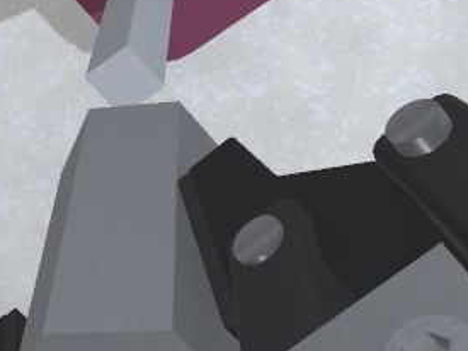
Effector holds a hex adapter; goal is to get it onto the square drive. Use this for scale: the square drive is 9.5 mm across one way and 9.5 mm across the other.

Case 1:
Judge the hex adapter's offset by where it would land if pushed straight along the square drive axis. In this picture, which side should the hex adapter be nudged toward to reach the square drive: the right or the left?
It should be nudged toward the left.
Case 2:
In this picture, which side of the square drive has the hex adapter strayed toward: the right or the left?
It has strayed toward the right.
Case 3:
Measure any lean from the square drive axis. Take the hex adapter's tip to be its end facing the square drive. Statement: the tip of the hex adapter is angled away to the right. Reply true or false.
false
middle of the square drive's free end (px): (124, 81)
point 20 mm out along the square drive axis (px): (109, 153)
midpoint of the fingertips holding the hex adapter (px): (123, 272)
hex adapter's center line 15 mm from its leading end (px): (138, 246)
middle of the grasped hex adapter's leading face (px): (145, 166)
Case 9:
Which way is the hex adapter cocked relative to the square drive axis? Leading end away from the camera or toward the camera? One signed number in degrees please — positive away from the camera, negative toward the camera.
-1
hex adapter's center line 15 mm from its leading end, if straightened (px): (135, 244)
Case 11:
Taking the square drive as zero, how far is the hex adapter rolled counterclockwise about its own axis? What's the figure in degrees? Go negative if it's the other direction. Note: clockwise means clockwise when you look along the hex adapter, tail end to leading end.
-2
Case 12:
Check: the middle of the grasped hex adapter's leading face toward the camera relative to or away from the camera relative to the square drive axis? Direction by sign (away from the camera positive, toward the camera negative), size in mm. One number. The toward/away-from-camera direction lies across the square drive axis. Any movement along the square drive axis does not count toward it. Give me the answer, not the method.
-2.4
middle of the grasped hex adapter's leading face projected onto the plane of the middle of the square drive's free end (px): (157, 74)
